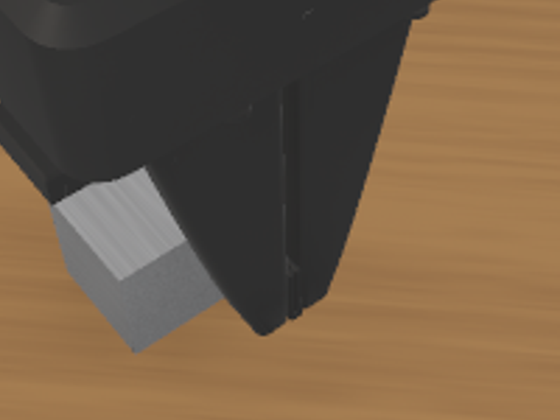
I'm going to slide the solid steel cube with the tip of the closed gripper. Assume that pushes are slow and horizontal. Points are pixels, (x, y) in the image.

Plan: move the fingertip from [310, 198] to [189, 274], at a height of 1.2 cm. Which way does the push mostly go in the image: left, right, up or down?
left

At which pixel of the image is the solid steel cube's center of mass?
[147, 242]

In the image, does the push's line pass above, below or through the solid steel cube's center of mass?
Below it

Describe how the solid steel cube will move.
It slides, and turns clockwise by about 50° (seen from above).
